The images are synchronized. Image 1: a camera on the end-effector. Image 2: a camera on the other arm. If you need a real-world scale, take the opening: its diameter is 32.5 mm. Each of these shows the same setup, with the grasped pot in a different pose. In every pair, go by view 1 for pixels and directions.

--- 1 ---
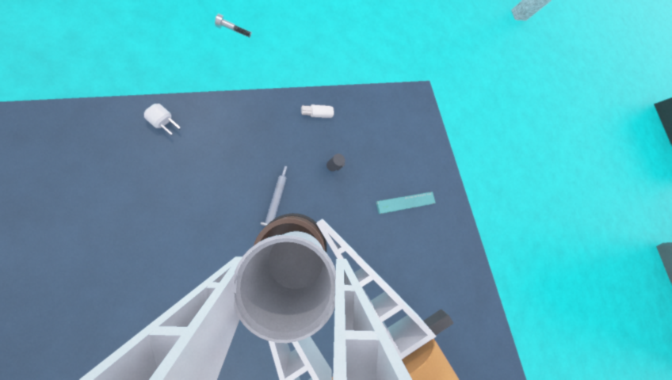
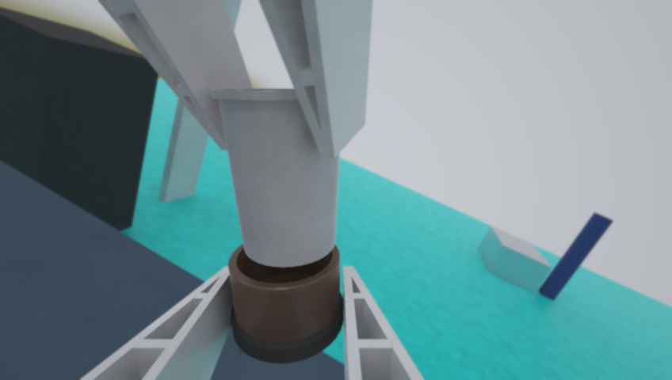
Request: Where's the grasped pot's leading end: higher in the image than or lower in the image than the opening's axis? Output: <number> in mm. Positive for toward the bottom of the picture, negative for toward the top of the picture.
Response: +1.9

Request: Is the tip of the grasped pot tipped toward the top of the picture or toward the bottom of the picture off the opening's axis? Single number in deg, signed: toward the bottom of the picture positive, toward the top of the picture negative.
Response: 0

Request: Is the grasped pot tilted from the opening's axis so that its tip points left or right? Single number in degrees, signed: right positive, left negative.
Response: 0

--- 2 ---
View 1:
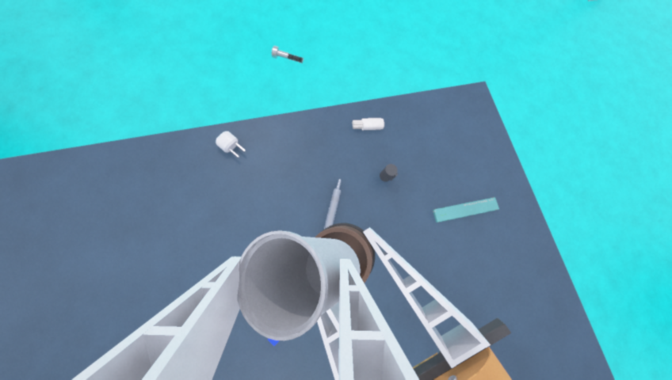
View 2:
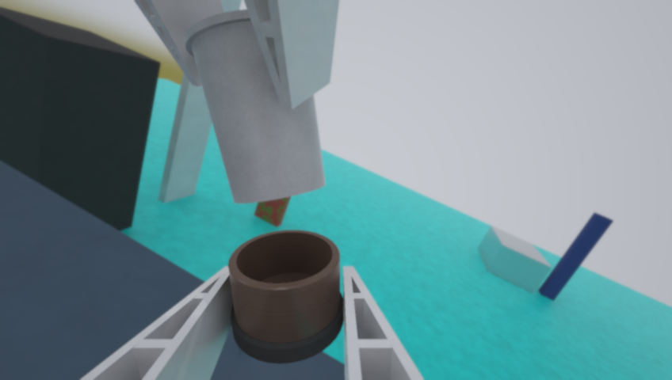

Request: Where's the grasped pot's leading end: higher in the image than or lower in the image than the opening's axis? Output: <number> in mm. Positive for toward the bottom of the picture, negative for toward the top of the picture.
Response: +0.3

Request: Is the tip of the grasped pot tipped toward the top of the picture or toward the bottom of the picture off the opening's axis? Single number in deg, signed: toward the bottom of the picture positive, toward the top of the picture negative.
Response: +4

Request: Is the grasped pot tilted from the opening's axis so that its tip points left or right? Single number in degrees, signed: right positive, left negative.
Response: +14

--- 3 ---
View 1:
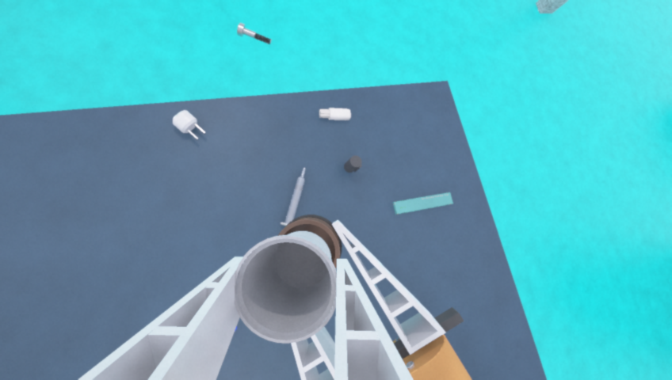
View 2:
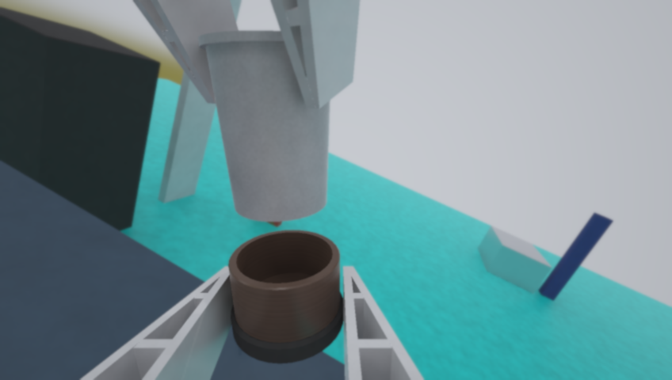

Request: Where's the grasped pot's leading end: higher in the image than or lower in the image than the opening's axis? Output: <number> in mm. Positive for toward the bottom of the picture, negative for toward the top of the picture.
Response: +0.2

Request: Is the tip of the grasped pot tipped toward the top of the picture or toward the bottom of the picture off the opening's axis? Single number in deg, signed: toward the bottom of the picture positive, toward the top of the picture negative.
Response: 0

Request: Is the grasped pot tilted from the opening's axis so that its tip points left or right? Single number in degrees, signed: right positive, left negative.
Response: 0

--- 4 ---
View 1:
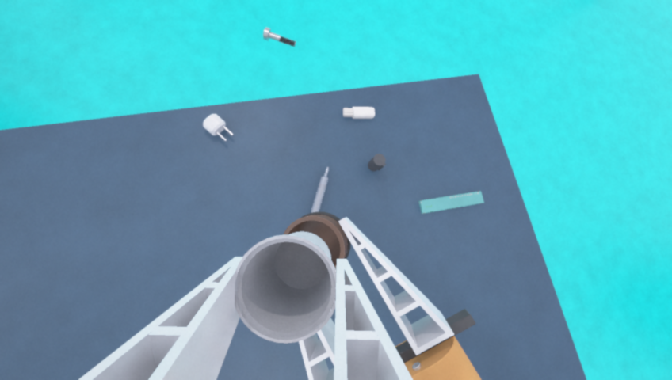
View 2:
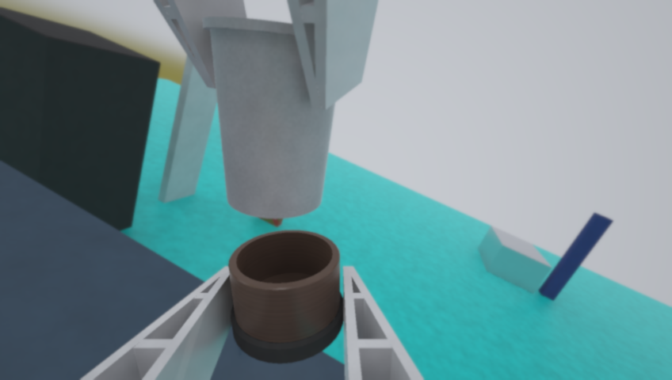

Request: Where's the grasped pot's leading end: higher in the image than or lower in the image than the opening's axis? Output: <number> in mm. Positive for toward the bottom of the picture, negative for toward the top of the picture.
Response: +2.3

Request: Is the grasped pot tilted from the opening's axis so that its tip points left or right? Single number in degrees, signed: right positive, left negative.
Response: -7
